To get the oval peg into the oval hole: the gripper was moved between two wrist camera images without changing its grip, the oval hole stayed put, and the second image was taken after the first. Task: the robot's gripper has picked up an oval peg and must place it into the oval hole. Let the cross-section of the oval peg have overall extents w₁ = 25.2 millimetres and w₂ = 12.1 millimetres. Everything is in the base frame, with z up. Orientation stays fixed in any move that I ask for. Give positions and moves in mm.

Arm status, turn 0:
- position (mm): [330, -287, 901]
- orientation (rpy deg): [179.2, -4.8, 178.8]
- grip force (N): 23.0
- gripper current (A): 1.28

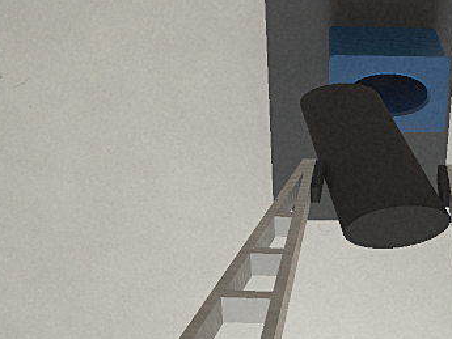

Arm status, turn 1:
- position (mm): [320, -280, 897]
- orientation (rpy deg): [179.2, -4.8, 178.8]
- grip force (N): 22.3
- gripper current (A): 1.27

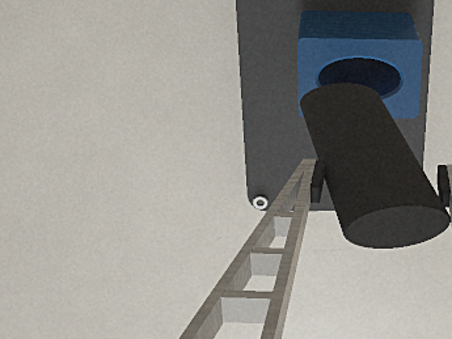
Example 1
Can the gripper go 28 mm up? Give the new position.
[320, -280, 925]
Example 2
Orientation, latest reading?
[179.2, -4.8, 178.8]
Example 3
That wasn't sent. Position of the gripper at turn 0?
[330, -287, 901]
